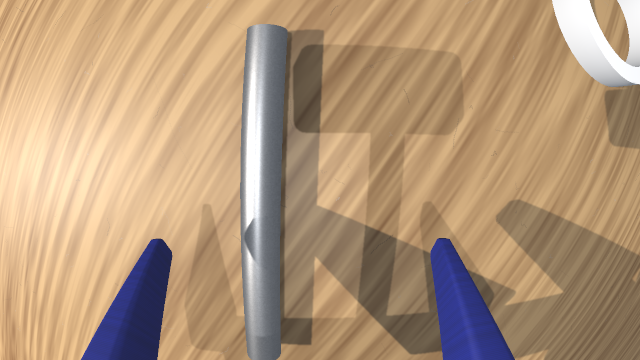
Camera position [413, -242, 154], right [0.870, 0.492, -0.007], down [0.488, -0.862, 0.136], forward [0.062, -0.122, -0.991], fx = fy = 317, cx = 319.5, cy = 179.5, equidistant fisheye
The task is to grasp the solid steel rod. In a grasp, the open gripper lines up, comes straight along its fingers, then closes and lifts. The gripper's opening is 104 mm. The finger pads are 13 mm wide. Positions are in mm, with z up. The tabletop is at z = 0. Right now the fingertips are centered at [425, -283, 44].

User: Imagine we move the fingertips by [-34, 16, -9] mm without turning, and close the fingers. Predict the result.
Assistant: The fingers miss it, and close on air.

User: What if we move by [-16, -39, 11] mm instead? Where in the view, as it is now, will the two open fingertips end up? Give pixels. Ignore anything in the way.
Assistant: [102, 303] and [347, 323]

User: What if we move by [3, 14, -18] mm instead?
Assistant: [201, 210] and [441, 207]

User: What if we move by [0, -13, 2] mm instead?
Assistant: [156, 270] and [417, 273]

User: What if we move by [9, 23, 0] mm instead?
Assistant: [206, 208] and [480, 204]
